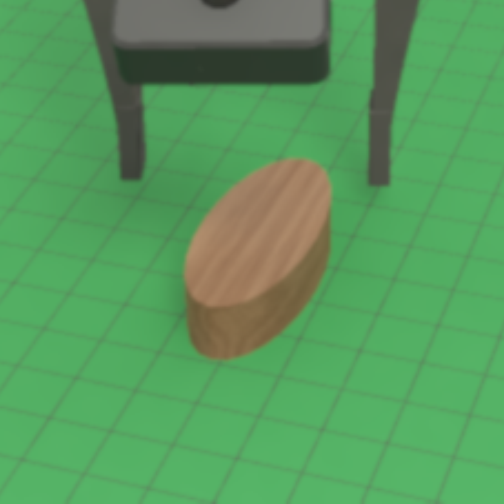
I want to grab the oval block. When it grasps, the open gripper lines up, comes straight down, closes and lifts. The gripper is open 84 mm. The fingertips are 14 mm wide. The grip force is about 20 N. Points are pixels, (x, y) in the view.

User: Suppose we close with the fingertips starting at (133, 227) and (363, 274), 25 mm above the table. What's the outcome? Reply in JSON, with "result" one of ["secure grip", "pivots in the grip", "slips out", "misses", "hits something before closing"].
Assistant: {"result": "misses"}
